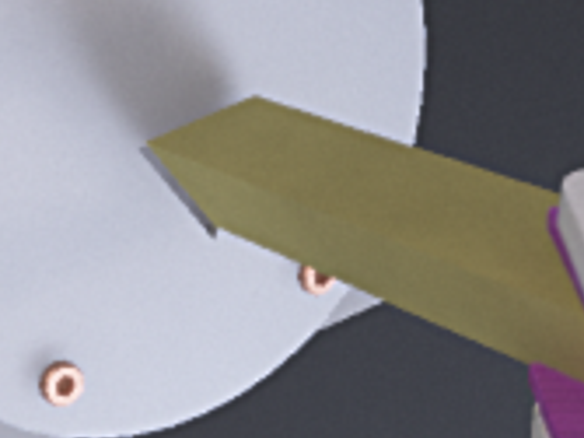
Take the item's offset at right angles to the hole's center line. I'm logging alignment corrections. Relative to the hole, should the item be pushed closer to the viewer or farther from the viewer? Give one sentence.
It should be pushed farther from the viewer.

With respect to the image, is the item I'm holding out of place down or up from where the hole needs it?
up

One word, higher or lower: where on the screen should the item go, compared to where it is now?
lower

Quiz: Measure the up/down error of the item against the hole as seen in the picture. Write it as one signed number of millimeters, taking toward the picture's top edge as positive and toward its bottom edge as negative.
+1 mm

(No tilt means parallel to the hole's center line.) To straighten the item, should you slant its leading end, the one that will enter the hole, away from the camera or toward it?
away
